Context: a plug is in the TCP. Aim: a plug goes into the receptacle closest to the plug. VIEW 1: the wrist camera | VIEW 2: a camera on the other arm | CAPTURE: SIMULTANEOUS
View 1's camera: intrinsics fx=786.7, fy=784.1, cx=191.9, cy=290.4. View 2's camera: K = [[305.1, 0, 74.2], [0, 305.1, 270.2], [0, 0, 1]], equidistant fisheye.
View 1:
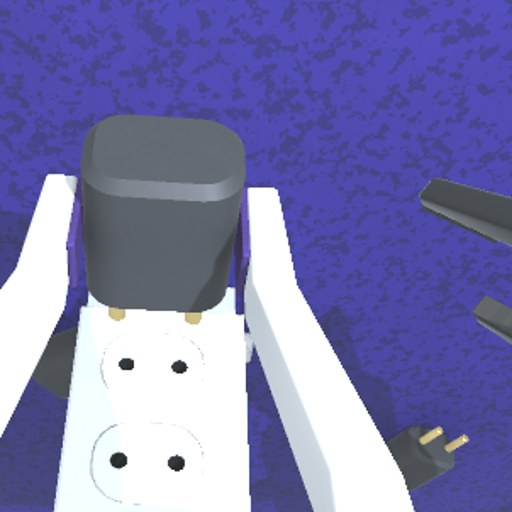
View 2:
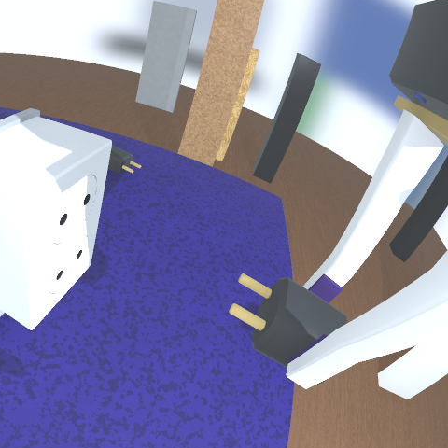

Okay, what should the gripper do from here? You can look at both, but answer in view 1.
It's lined up and straight, so push it straight in.
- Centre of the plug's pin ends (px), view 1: (155,317)
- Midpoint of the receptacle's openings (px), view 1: (147,461)
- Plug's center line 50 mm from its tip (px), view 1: (163,168)
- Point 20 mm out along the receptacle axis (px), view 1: (149,431)
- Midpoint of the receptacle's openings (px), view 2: (75,209)
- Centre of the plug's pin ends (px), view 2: (236,291)
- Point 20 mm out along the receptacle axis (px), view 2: (114,227)
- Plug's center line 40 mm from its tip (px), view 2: (309,335)
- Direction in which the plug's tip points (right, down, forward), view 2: [-0.83, -0.47, 0.31]
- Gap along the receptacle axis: 78.7 mm
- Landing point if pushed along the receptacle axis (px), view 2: (76,208)
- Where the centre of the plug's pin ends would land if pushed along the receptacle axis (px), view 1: (146,461)
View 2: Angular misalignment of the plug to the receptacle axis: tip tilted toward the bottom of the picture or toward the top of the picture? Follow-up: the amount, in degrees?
0°
